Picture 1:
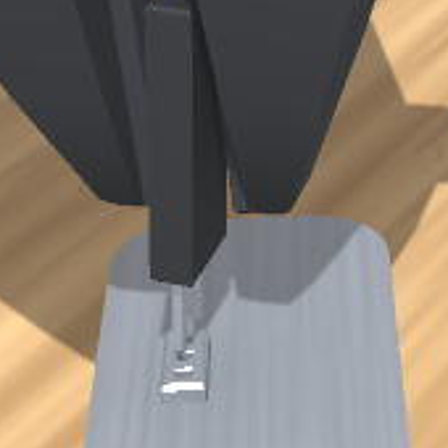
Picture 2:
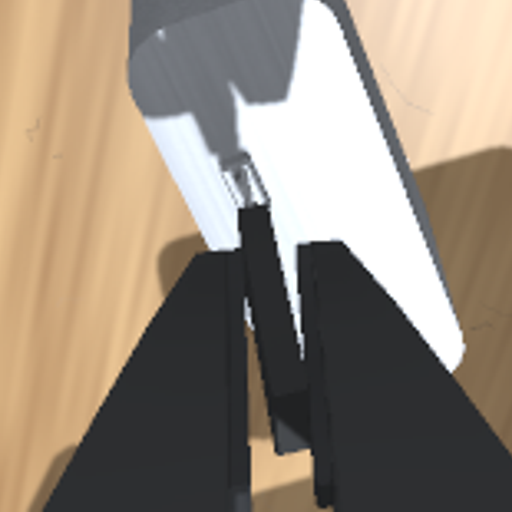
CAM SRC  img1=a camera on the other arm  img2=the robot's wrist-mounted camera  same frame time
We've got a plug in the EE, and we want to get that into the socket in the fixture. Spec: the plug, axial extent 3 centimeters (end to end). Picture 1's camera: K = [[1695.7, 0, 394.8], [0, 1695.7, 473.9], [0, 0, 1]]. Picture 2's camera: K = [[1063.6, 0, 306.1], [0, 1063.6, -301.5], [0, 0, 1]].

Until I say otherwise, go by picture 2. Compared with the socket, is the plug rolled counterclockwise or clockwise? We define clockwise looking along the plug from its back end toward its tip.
Clockwise
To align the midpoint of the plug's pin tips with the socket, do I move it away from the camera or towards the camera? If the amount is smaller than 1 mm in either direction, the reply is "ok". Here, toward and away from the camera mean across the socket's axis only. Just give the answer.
Away
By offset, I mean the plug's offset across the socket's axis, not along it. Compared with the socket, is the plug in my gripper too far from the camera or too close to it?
It's too close to the camera.
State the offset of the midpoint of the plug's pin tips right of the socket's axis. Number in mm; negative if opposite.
-0.1
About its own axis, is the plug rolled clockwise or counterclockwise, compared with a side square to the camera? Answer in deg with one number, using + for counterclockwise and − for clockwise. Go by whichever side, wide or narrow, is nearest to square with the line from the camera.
-6
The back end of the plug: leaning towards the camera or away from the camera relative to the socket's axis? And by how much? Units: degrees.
Towards, 1°
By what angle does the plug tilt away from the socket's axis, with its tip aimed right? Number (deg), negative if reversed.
-5
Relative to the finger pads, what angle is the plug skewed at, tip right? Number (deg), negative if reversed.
-7
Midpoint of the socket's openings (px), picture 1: [184, 355]
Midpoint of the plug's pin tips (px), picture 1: [189, 332]
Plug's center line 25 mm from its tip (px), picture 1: [187, 48]
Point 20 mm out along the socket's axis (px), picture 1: [158, 135]
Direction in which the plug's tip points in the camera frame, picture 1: [-0.07, 0.79, 0.60]
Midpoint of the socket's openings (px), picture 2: [245, 191]
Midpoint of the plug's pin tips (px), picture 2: [244, 187]
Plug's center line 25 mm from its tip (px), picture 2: [283, 377]
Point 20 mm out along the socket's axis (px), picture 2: [259, 342]
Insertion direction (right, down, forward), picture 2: [-0.12, -0.36, 0.92]
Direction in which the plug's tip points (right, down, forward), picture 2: [-0.21, -0.33, 0.92]
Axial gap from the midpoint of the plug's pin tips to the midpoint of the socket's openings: 1.1 mm
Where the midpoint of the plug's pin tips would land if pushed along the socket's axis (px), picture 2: [244, 180]
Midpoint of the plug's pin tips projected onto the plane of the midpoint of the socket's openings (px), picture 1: [190, 343]
